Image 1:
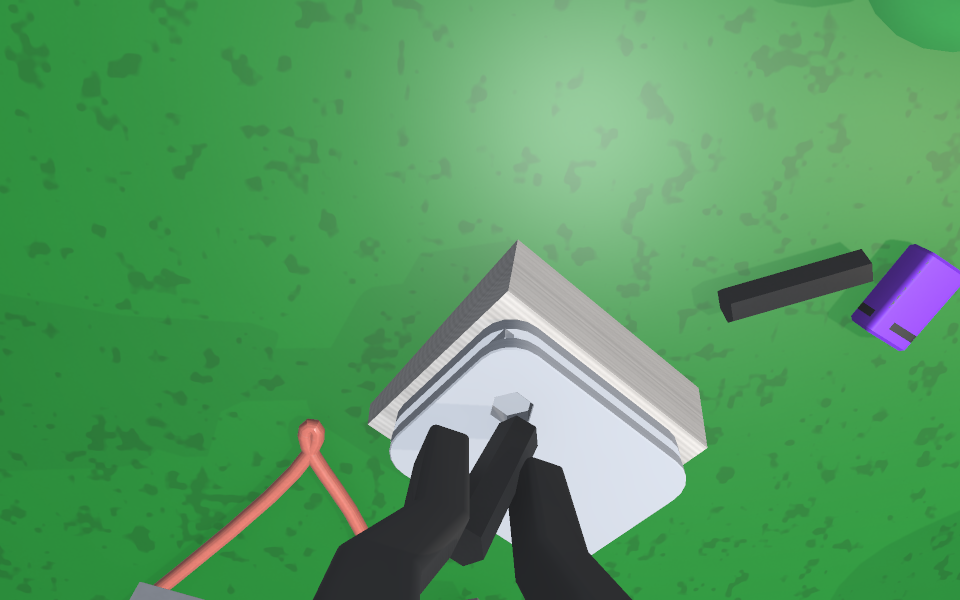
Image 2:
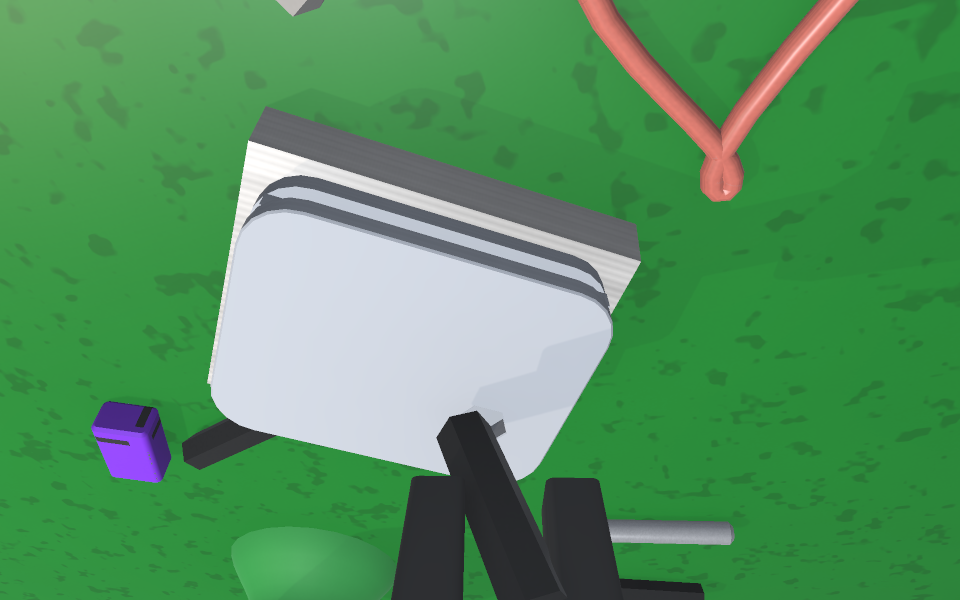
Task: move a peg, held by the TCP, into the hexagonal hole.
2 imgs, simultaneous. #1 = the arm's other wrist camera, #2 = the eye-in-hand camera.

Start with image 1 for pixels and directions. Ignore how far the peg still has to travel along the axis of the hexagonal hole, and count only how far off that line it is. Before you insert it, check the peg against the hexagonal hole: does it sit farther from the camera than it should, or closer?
Farther
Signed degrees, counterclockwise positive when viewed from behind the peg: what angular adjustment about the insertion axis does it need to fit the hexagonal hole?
-18.6
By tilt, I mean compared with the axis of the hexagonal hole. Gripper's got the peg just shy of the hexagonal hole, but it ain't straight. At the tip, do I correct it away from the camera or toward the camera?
Toward
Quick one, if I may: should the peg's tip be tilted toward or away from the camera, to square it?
Toward
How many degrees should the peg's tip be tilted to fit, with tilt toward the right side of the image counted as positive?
-16.8°
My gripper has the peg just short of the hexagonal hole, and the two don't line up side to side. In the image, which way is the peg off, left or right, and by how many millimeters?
Right, 1.8 mm
